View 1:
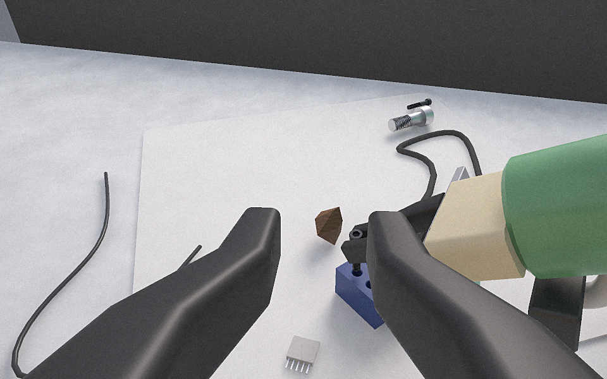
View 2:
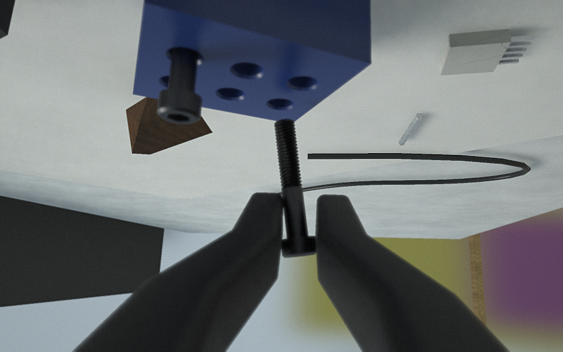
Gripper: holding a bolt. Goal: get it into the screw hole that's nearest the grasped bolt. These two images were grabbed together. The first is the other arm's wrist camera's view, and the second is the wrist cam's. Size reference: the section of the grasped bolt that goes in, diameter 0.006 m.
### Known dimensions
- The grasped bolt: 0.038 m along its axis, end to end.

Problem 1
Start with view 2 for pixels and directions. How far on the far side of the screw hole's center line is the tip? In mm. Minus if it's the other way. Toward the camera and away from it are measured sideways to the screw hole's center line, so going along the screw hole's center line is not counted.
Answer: 0.0
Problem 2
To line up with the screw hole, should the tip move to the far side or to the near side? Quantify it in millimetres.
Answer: 0.0 mm
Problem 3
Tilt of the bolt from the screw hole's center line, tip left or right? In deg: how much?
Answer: left, 8 deg
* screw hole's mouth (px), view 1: [357, 272]
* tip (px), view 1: [356, 268]
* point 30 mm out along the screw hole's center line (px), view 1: [359, 241]
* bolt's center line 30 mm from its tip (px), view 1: [356, 241]
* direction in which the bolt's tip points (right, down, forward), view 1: [0.09, 0.73, 0.68]
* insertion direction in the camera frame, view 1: [0.02, 0.81, 0.58]
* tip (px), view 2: [284, 122]
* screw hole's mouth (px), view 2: [280, 104]
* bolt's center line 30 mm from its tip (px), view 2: [296, 227]
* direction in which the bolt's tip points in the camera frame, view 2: [-0.11, -0.97, 0.22]
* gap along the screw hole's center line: 5.4 mm
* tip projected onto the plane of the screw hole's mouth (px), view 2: [284, 104]
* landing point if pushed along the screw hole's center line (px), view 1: [356, 273]
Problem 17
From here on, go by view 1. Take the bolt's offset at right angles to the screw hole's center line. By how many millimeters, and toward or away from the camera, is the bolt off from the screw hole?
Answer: 1.2 mm toward the camera.
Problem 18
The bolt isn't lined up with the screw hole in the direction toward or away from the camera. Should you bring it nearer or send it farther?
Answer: Farther
